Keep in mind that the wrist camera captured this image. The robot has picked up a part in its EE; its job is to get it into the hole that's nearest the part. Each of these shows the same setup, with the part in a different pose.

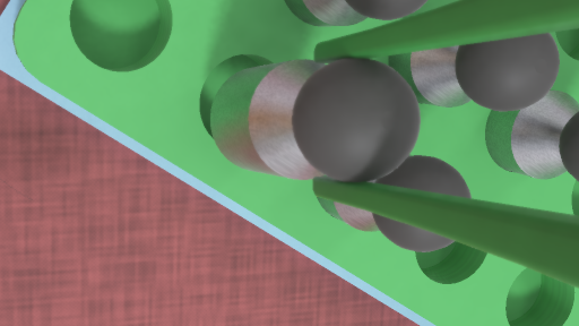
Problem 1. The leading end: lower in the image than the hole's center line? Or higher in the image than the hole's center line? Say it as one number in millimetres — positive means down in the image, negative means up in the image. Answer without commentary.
2.8
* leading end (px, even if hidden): [258, 119]
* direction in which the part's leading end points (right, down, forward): [-0.29, -0.02, 0.96]
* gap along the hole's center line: 13.4 mm

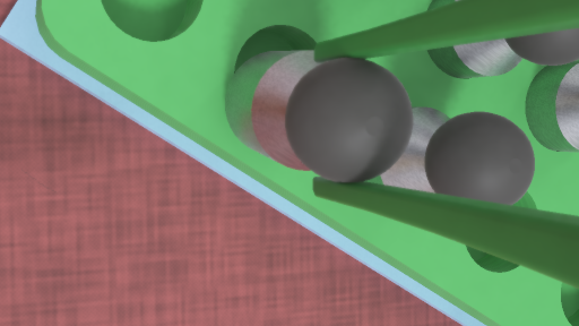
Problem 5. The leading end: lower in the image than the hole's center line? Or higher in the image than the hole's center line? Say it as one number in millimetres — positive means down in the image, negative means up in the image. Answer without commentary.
6.3
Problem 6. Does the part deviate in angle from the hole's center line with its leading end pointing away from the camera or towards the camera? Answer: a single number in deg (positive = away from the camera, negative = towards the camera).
7
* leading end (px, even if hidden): [275, 103]
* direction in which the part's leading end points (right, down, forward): [-0.17, -0.10, 0.98]
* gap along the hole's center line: 3.0 mm
